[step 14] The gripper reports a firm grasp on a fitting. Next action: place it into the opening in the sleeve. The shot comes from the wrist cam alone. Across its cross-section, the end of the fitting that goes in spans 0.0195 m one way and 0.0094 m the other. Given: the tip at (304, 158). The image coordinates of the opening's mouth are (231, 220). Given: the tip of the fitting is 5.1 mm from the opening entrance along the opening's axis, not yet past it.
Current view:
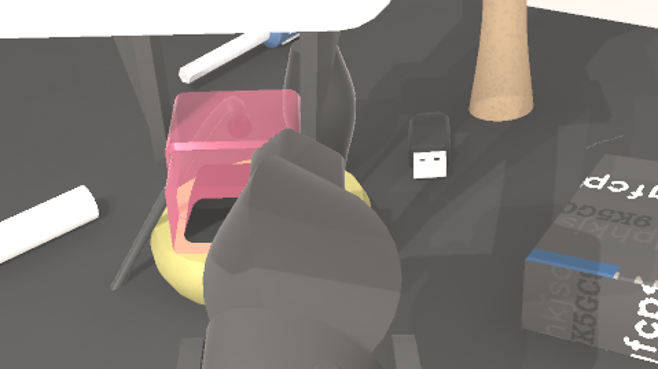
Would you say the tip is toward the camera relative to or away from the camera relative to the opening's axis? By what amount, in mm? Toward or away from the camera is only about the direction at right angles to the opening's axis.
19.1 mm toward
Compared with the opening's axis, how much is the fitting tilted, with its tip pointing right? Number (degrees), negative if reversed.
1
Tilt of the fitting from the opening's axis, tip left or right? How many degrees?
1 deg right
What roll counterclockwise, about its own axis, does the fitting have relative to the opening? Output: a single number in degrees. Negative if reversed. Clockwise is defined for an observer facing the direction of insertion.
-31
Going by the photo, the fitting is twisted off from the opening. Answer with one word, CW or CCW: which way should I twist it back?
CCW
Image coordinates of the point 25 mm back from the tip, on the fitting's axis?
(302, 232)
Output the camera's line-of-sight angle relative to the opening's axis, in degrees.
35
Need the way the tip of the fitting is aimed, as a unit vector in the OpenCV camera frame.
[0.05, -0.72, 0.69]
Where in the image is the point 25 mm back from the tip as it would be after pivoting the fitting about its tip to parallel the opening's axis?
(305, 232)
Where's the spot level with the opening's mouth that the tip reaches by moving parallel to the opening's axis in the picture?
(303, 145)
